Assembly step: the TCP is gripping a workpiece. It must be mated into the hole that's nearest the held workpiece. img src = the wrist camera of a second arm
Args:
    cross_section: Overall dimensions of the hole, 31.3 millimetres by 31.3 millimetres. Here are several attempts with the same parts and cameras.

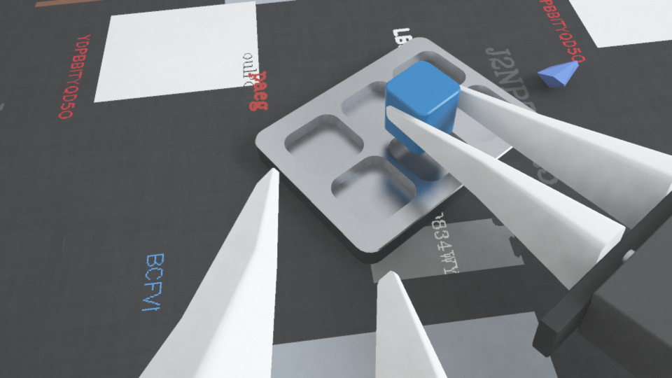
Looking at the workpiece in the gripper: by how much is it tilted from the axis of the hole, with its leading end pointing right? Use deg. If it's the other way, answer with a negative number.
1
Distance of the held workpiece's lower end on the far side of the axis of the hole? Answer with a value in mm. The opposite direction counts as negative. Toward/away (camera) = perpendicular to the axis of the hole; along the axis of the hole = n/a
4.7
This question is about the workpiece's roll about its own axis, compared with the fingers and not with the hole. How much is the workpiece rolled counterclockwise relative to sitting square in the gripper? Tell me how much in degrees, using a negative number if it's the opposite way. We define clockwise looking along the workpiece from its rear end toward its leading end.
0
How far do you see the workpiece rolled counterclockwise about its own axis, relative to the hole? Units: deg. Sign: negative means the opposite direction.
0
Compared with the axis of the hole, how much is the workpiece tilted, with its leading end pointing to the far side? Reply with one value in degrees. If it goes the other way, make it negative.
3
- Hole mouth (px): (429, 148)

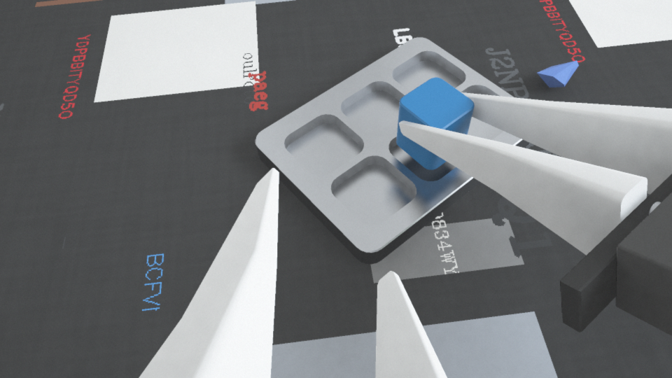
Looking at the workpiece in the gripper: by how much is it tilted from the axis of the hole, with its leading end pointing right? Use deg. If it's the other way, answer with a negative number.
0
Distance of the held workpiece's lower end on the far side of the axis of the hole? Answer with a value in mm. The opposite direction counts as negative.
0.0
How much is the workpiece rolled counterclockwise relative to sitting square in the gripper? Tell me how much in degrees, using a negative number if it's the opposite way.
0
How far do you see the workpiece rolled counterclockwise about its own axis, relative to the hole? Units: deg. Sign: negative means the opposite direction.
0
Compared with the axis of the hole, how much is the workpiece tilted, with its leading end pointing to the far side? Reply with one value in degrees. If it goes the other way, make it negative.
0
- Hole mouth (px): (429, 148)

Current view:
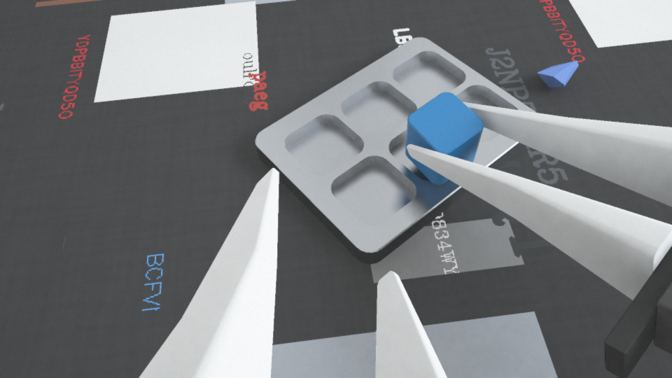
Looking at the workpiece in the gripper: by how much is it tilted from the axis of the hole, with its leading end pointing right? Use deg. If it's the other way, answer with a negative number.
1
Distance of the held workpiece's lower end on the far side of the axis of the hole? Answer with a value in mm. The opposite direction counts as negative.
-4.9
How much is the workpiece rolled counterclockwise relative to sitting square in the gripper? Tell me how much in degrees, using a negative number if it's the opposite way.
-11
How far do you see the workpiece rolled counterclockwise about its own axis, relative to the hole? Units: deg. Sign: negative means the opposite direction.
-4
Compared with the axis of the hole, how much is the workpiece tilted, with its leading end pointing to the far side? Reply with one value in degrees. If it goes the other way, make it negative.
8
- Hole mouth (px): (429, 148)

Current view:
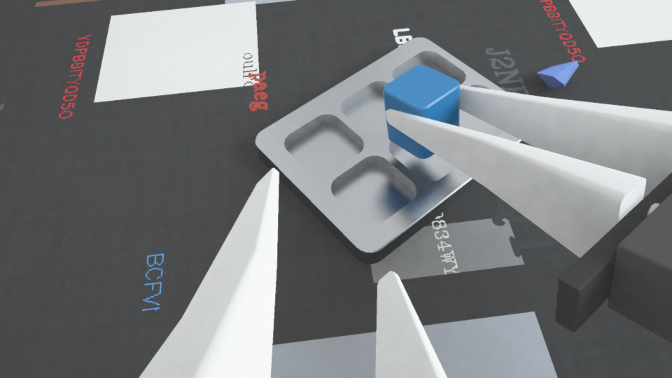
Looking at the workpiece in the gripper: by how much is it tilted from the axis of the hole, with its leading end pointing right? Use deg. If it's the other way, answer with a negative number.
9
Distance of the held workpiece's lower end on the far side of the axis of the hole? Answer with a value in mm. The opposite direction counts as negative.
-4.0
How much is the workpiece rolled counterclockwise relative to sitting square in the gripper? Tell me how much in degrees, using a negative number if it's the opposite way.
-1
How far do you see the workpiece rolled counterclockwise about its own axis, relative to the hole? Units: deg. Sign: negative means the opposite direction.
0
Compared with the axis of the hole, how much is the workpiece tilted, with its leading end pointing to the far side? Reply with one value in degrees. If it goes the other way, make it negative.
-8
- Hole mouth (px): (429, 148)

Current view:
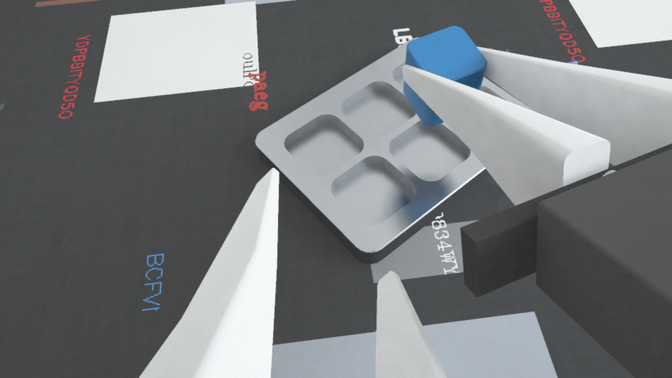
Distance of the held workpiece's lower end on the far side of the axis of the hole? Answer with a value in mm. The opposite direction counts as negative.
2.5
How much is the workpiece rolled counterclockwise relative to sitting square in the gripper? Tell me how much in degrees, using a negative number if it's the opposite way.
0
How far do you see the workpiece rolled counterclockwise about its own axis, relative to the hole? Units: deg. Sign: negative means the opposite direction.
-17
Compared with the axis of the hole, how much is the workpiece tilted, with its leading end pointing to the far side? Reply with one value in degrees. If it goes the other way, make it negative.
7
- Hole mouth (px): (429, 148)

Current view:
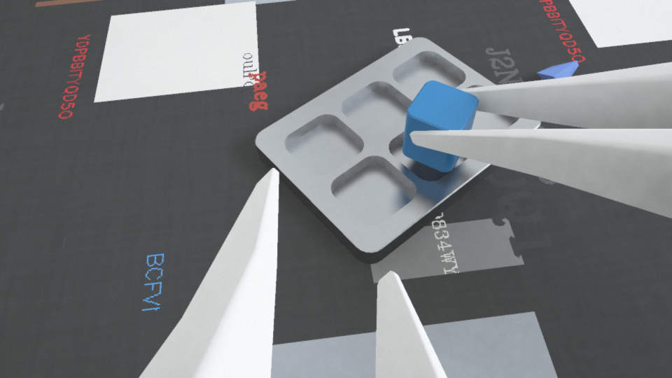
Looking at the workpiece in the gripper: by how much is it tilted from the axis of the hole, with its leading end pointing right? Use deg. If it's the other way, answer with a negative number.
-1
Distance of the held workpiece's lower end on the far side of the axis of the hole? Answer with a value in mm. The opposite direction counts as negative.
-1.8
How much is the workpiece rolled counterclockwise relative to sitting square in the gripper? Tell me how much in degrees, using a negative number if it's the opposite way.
0
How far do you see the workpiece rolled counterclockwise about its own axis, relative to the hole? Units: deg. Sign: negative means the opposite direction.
19
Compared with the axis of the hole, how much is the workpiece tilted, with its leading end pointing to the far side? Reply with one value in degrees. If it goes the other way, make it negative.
0
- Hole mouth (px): (429, 148)

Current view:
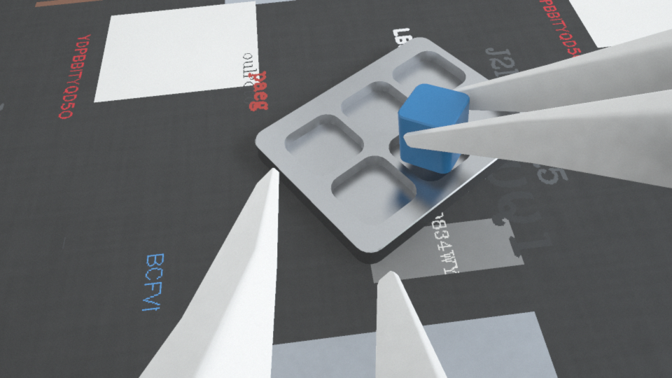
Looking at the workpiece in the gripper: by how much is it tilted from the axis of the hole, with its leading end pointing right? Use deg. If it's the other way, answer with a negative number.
6
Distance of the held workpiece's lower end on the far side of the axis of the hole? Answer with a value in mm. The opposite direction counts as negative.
-4.4
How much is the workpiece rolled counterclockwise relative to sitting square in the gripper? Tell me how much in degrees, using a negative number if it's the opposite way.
0
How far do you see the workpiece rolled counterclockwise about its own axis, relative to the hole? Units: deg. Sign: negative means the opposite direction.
20
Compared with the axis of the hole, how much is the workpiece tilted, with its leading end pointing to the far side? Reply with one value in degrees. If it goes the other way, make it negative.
-5
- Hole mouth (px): (429, 148)

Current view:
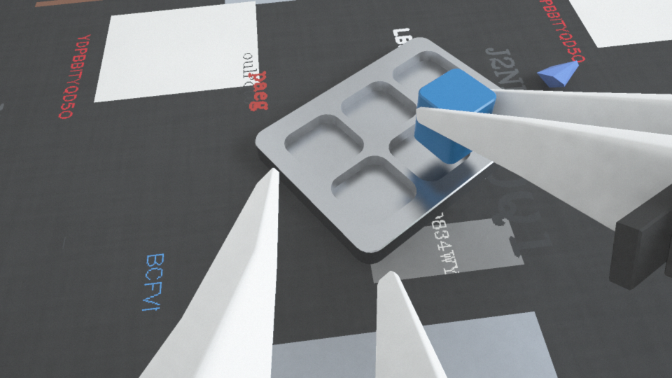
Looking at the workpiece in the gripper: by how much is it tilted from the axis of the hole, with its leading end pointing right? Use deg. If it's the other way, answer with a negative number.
1
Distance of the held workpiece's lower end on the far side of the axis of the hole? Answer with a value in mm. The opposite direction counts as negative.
-1.3
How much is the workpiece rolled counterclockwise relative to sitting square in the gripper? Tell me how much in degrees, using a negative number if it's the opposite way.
2
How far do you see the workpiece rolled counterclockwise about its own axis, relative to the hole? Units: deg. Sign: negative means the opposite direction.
-2
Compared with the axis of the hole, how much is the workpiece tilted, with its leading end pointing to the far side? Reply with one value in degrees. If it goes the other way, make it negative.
-1
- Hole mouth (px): (429, 148)
